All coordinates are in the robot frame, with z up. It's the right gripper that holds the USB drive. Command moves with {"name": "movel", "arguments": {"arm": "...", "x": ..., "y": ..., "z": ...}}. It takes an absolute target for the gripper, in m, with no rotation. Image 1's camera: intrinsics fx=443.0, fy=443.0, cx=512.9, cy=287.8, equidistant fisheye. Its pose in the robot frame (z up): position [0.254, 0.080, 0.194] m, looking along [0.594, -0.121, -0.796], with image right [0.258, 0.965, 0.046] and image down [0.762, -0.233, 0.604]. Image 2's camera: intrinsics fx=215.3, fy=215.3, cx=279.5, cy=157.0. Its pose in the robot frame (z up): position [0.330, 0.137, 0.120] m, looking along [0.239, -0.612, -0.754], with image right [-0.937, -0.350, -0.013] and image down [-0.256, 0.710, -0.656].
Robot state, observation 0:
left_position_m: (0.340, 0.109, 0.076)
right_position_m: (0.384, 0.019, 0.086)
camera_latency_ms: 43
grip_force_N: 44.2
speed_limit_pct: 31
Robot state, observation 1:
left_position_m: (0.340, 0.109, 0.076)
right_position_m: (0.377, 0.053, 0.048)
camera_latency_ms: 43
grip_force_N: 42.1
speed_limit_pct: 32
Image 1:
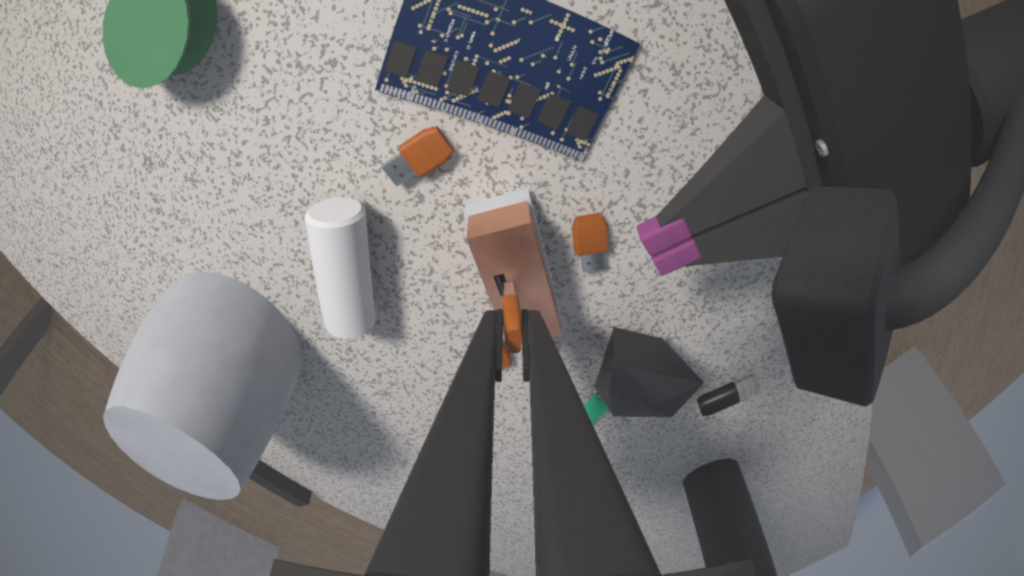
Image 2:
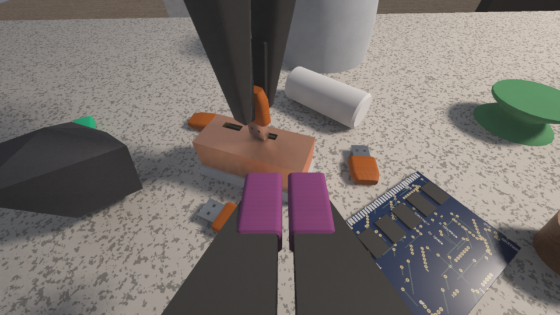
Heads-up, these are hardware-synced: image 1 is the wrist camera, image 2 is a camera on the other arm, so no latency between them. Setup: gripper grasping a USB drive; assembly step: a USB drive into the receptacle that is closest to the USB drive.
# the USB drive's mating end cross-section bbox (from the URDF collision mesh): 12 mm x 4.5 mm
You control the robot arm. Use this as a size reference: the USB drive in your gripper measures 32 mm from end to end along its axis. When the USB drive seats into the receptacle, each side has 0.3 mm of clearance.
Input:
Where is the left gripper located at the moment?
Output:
(0.340, 0.109, 0.076)
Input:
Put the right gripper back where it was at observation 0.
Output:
{"name": "movel", "arguments": {"arm": "right", "x": 0.384, "y": 0.019, "z": 0.086}}
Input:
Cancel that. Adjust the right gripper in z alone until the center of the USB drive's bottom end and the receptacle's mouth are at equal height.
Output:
{"name": "movel", "arguments": {"arm": "right", "x": 0.377, "y": 0.053, "z": 0.048}}
